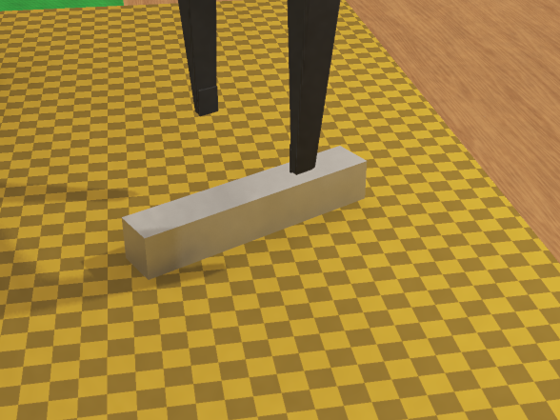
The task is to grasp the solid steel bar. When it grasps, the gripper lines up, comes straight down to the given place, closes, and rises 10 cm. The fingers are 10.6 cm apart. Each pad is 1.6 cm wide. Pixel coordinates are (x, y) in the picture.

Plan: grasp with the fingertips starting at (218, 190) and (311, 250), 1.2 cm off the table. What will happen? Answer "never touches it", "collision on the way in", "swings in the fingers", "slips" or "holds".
holds
